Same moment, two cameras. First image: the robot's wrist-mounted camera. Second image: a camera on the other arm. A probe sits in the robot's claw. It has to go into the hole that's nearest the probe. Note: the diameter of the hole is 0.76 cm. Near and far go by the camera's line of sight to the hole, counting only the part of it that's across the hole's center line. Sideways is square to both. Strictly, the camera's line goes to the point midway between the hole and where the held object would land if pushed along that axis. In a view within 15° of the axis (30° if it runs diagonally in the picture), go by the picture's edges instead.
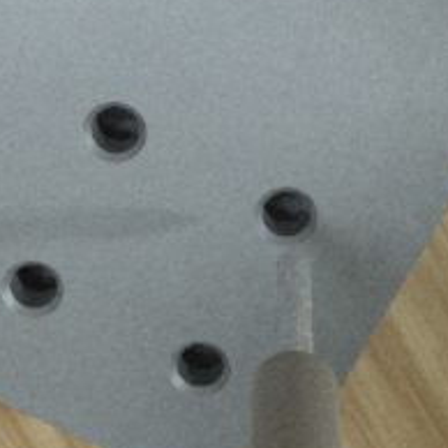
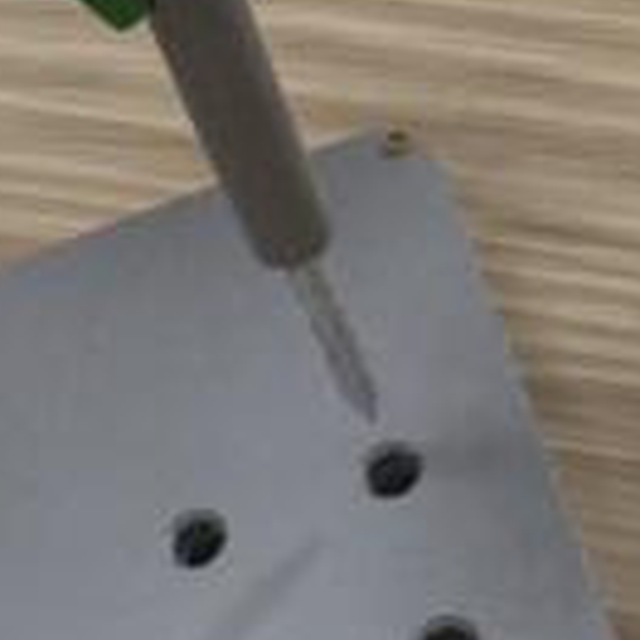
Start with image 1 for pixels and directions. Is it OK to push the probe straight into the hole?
Yes. It's lined up and straight, so slide it straight in.
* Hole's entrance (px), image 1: [285, 216]
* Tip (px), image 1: [292, 247]
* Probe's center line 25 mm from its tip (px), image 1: [293, 328]
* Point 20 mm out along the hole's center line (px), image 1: [286, 273]
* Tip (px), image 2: [373, 420]
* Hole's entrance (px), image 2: [389, 470]
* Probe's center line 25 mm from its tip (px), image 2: [324, 311]
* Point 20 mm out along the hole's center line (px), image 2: [353, 391]
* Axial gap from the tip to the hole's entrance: 11.7 mm
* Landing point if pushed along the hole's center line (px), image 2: [393, 464]
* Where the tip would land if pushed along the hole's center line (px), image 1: [292, 215]
